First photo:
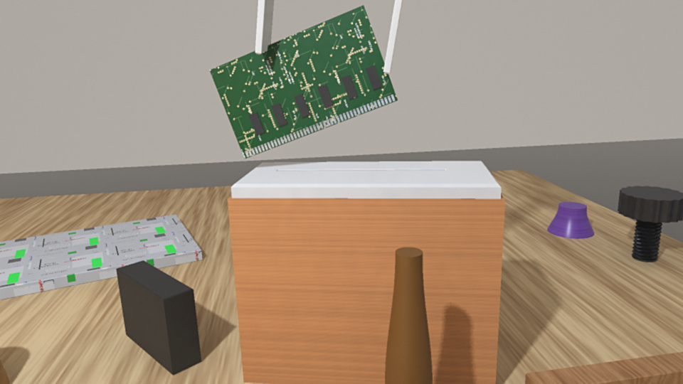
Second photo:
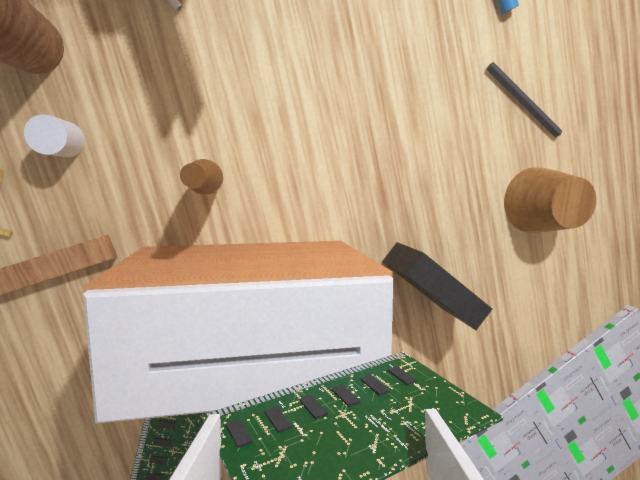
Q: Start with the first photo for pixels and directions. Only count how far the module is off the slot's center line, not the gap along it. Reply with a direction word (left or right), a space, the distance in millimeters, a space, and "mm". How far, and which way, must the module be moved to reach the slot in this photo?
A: right 21.8 mm

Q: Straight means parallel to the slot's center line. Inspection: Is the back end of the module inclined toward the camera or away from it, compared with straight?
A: The back end is inclined 8° away from the camera.

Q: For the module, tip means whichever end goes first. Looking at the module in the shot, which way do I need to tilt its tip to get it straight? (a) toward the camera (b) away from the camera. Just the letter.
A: b

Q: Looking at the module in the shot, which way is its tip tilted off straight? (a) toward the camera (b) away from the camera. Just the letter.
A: a

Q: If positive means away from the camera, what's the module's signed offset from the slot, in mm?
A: +3.8 mm

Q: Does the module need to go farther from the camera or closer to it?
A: Closer to the camera, by 3.8 mm.

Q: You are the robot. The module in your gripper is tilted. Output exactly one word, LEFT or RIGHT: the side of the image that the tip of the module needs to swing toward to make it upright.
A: LEFT

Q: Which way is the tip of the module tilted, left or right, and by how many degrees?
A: Right, 19 degrees

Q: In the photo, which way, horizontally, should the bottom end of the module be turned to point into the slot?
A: Left
